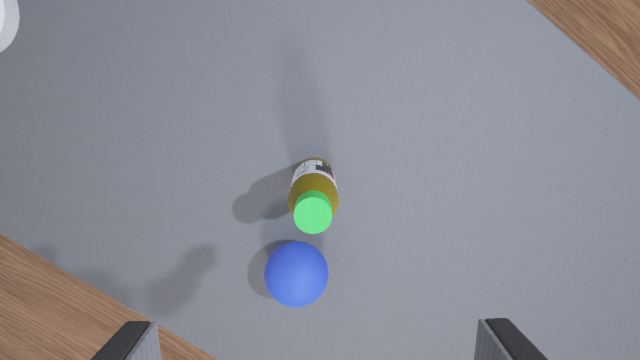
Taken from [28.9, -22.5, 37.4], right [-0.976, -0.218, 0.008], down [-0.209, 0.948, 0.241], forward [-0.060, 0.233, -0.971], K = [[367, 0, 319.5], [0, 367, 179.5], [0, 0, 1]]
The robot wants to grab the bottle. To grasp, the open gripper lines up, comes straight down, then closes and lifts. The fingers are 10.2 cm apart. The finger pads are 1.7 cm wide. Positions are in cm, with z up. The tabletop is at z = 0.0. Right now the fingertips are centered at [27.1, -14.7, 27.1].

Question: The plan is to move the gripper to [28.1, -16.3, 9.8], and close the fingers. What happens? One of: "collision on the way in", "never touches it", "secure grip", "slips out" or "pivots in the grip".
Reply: never touches it
